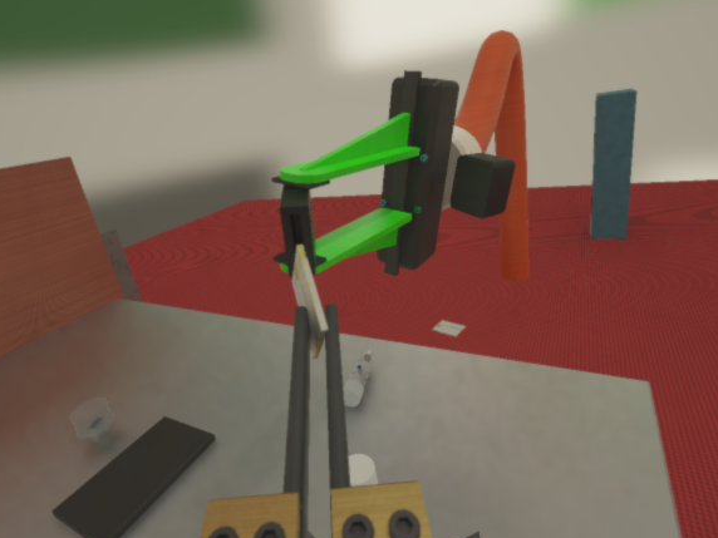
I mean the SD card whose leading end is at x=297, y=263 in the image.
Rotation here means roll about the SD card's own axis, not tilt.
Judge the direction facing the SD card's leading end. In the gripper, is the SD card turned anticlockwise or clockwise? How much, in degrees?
11 degrees anticlockwise
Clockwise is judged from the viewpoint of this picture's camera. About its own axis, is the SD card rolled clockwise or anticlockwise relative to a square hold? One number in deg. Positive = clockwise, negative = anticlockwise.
+11
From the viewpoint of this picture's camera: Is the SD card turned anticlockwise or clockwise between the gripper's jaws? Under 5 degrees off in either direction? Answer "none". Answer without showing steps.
Clockwise
